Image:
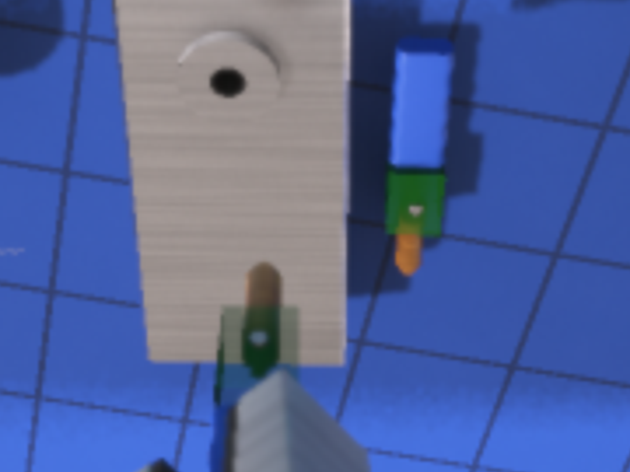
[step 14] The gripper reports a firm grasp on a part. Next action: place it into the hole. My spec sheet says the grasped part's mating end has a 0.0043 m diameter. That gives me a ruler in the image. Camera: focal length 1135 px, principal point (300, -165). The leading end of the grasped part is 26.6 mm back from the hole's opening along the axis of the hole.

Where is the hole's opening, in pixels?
(228, 82)
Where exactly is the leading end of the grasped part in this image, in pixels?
(264, 269)
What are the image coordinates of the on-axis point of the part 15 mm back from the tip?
(260, 355)
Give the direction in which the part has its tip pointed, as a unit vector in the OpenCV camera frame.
[0.00, -0.27, 0.96]
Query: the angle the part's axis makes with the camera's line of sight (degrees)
37°
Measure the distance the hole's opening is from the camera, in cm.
16.5 cm
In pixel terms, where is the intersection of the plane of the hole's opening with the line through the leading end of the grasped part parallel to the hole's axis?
(276, 125)
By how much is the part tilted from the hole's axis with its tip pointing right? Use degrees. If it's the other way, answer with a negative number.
-1
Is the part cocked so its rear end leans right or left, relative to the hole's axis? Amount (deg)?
Right, 1°
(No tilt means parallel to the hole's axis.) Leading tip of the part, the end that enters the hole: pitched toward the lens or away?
Away
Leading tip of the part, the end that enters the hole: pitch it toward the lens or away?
Toward the lens
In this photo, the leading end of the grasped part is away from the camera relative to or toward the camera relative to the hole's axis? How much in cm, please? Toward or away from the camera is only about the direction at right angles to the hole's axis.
Away, 0.7 cm
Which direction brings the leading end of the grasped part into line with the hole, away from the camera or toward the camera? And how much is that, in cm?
Toward, 0.7 cm
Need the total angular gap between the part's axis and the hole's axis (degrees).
10°
